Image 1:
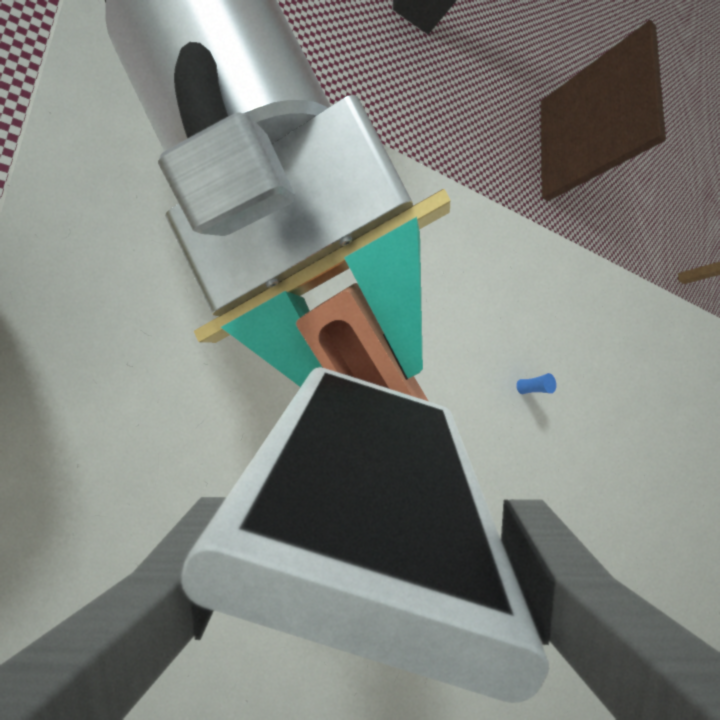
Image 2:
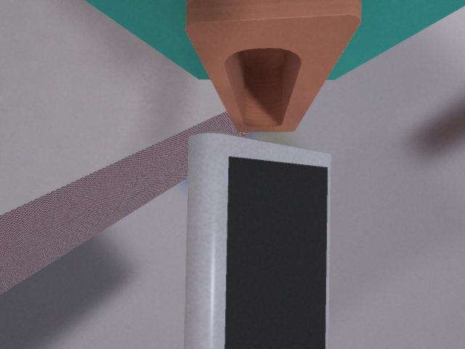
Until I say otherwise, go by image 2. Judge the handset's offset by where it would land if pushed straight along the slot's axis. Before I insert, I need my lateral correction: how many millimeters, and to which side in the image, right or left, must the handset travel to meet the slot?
3.3 mm, left
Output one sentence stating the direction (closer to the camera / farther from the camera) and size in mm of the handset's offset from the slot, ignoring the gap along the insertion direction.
The handset is 4.2 mm farther from the camera.
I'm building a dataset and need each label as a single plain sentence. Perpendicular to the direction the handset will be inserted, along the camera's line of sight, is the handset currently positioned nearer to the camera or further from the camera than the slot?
It is positioned further from the camera.
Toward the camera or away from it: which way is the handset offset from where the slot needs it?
Away
